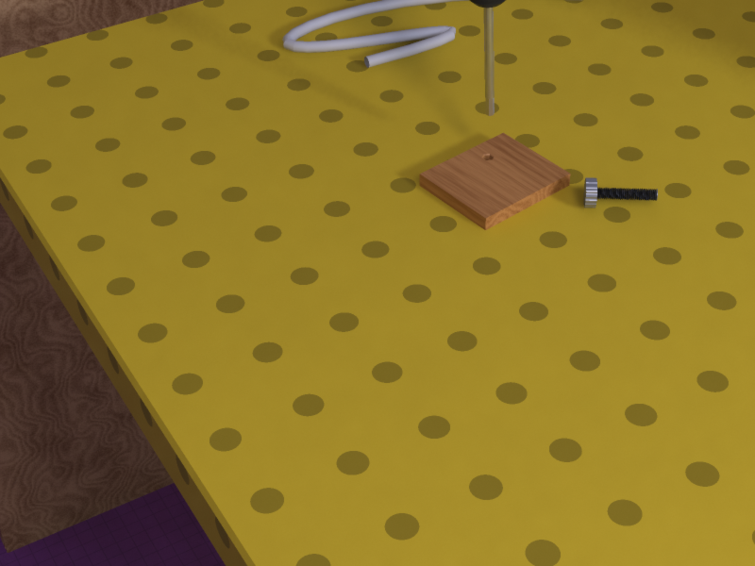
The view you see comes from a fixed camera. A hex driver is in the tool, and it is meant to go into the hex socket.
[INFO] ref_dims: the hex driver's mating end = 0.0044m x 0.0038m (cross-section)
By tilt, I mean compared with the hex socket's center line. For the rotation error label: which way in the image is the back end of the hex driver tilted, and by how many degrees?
Left, 2°
